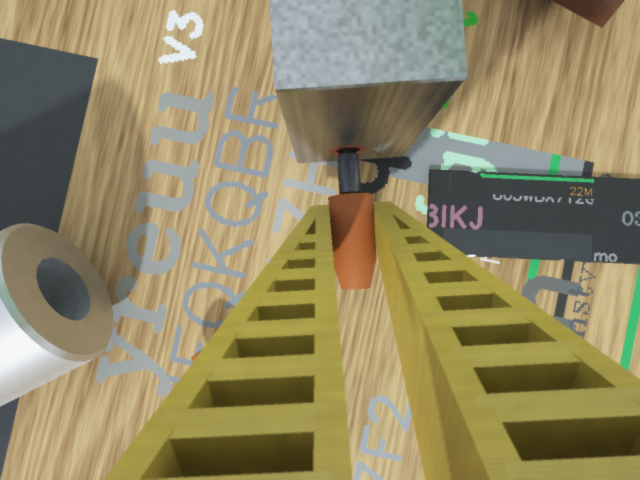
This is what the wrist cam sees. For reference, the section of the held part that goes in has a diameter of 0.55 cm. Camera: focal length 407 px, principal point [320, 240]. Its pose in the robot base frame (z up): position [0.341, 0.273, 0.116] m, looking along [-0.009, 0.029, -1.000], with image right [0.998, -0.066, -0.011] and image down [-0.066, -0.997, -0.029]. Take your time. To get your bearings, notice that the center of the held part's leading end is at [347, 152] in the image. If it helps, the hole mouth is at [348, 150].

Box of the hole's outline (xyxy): [336, 147, 360, 153]
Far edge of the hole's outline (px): [348, 153]
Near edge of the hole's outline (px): [347, 147]
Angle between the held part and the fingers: 58°
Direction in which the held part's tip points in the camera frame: [-0.06, -1.00, 0.04]
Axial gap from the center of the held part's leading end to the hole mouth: 1.2 mm
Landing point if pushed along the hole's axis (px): [347, 147]
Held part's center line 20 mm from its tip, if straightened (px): [352, 232]
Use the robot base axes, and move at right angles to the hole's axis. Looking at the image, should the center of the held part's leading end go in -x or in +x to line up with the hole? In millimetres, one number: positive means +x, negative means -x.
0.4
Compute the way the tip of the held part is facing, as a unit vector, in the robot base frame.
[0.01, 1.00, -0.01]
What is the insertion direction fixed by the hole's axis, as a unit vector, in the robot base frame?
[0.00, 1.00, 0.00]
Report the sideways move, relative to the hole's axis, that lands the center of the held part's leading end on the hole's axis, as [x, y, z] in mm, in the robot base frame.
[0.4, 0.0, -2.8]
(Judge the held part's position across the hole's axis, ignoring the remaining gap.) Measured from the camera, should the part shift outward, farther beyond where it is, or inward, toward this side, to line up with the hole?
Outward
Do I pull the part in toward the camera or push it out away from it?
Push it out away from the camera, 2.8 mm.
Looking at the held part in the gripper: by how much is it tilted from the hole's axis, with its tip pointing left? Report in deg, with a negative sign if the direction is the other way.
0
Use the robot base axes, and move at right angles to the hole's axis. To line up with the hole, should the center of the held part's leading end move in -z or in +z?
-z
